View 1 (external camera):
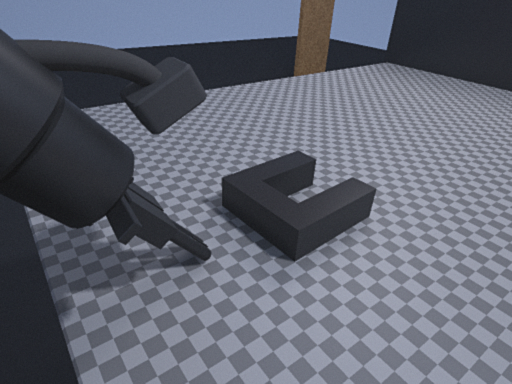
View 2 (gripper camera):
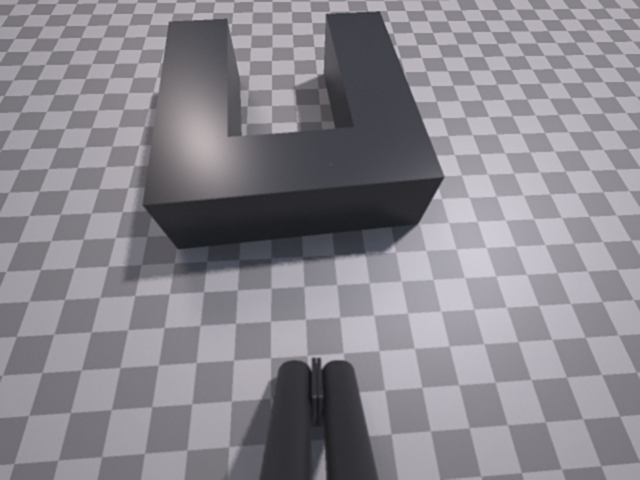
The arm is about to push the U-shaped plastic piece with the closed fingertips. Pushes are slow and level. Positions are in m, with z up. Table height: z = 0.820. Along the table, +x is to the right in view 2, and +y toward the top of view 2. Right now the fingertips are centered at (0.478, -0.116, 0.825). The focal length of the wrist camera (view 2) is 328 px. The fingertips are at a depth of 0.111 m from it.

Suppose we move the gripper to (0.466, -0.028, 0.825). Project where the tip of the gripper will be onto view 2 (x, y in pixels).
(290, 167)

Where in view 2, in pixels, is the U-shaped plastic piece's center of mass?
(290, 130)

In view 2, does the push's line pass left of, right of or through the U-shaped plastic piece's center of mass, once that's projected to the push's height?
Through it

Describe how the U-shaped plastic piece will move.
It slides along with almost no turn.
